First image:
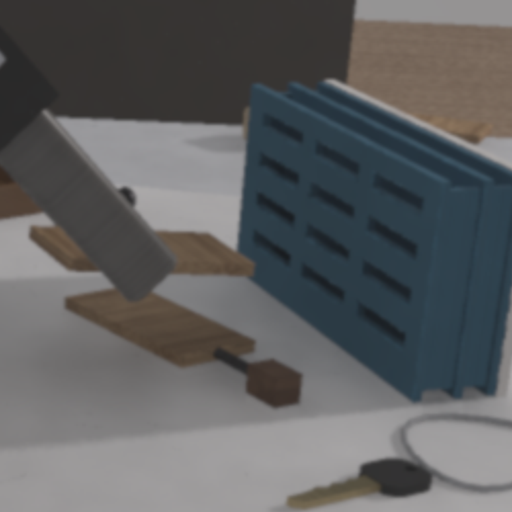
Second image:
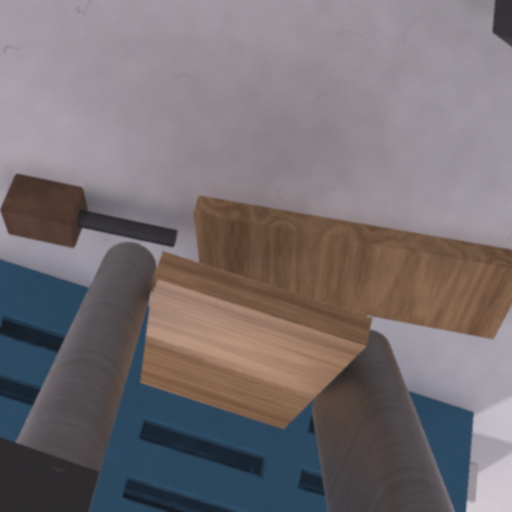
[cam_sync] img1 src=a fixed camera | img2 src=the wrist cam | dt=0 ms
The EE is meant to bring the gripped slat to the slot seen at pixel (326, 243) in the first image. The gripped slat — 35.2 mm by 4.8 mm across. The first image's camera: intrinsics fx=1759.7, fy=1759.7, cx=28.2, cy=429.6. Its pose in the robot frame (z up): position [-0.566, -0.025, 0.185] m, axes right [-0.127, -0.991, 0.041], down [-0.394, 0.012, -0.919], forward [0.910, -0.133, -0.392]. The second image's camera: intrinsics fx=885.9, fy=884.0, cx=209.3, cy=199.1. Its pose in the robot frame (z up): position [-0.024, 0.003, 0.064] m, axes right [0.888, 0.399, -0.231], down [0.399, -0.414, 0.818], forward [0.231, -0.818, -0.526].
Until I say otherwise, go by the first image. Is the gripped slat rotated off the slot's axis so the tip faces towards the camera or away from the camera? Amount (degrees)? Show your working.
Tip at [230, 254]
50 mm back along its center line: [111, 250]
If it were straight, that would be at [103, 261]
The difference has a component of 6.7 px towards the camera
At about 0.96 px/mm, that's 6.7 / 0.96 = 7.0 mm
Its back end leans asin(7.0 / 50) = 8° that way, so its tip points away from the camera
Answer: Away, 8°
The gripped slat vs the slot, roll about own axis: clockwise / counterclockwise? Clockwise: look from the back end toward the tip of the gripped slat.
Clockwise
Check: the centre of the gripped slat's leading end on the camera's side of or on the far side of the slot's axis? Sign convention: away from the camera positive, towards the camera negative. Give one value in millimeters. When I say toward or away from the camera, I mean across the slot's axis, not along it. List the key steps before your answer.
The first image: tip at [230, 254], slot at [326, 243]
The second image: tip at [214, 396], slot at [203, 447]
Let g be the gap along the axis, d the offset away from the first image's camera, and s the offset downward in the first image
s ≈ 1.8 mm
In the first image it looks 35.2 mm out along the axis: 0.89 g + 0.46 d = 35.2
In the second image it looks -6.2 mm across the axis (right is positive): 0.68 d - 0.73 s = -6.2
Solving: g = 43.3 mm, d = -7.2 mm
Answer: -7.2
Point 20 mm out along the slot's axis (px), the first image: [278, 246]
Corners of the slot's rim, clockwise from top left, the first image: [306, 223], [348, 250], [347, 265], [304, 237]
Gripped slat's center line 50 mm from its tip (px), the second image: [242, 339]
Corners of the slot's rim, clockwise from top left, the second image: [144, 418], [266, 456], [262, 476], [139, 437]
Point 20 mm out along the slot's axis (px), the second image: [221, 428]
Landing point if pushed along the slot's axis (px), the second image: [177, 441]
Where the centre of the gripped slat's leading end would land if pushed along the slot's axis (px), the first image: [335, 247]
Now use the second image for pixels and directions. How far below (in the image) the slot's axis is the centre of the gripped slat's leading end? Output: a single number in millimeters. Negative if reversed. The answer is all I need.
-1.2
